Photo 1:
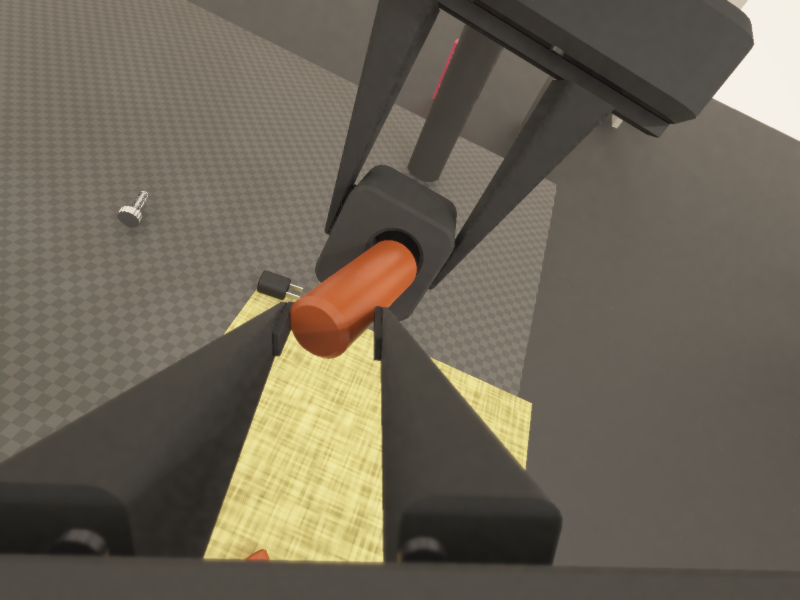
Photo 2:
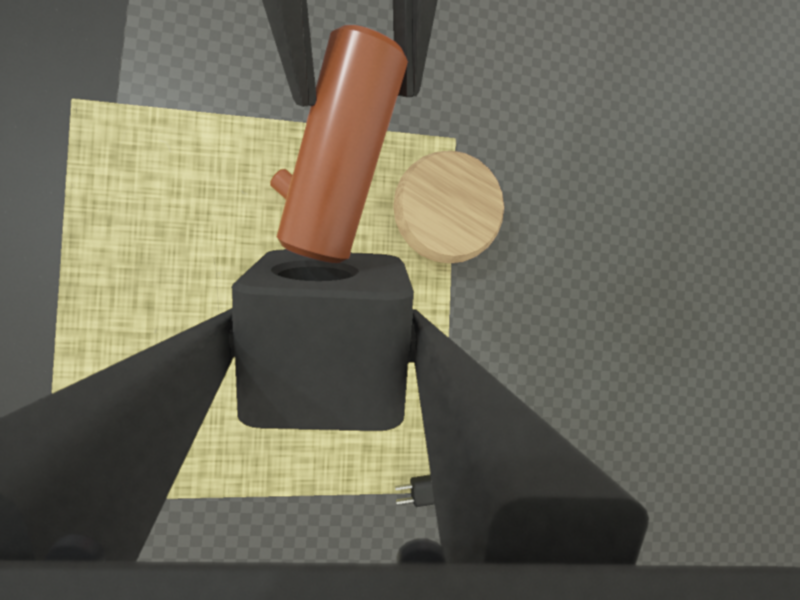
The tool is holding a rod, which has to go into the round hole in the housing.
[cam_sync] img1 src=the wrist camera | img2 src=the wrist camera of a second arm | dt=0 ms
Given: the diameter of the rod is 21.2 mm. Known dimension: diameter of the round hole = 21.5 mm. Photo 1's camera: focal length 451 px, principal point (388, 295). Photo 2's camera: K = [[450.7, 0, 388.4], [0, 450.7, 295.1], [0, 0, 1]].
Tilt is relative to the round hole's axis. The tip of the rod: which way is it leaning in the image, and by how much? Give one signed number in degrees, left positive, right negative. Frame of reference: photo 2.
15°
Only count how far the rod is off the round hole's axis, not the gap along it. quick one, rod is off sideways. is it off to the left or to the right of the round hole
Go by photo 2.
to the left
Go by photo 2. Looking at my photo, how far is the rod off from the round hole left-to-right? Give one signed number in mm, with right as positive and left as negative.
-1.2 mm
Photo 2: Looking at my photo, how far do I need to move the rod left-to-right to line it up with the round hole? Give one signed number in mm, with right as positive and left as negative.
+1.2 mm
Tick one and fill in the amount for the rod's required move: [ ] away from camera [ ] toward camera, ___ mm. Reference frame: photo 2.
Toward camera, 0.9 mm
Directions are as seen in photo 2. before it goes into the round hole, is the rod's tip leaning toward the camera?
yes
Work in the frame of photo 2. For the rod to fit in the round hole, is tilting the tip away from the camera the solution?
Yes
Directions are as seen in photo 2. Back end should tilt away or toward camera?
toward
